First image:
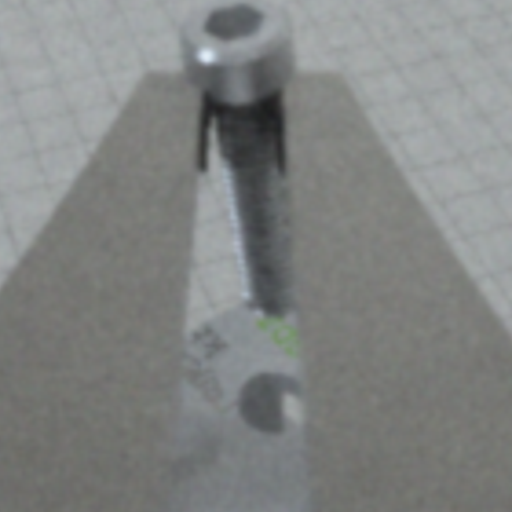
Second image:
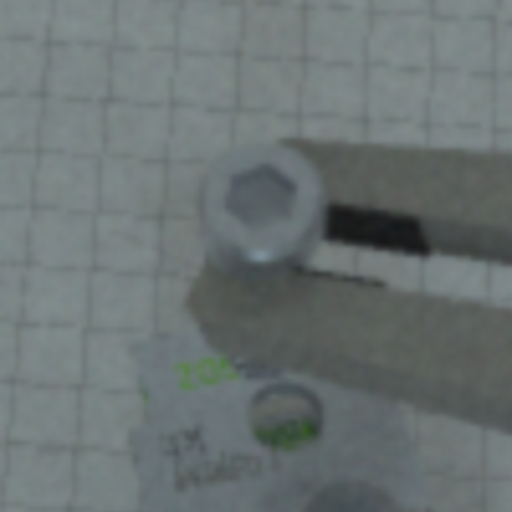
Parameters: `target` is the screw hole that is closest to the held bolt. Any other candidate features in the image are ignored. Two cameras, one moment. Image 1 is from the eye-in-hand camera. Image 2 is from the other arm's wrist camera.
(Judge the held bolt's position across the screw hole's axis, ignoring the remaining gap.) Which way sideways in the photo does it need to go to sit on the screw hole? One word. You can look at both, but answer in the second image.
right
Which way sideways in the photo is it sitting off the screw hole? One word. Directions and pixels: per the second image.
left
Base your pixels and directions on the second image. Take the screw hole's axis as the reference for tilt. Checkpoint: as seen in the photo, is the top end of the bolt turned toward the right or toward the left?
left
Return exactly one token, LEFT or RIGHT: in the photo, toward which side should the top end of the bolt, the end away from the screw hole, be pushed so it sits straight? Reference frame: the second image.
RIGHT
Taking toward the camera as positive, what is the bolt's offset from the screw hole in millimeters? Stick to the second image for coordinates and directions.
-1.5 mm
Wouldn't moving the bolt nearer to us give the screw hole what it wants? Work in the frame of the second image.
Yes
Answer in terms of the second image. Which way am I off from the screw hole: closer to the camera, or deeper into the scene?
Deeper into the scene.
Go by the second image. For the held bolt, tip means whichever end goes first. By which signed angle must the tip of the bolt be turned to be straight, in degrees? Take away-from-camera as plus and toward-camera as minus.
-6°
